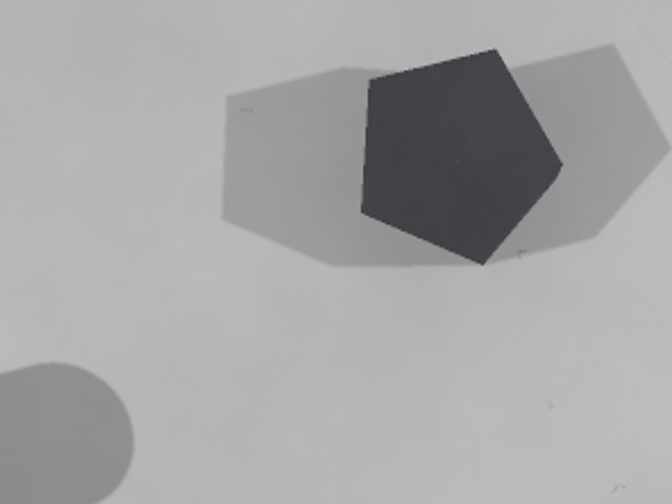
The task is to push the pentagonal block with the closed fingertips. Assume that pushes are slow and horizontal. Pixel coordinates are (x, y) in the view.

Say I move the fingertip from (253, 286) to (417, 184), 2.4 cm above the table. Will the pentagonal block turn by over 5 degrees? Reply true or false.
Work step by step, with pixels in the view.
In the view, it goes mostly right.
The center of mass is at (457, 163).
The push's line passes through the center of mass.
Pushing right, through the center of mass, slides it with almost no turn.
Answer: false
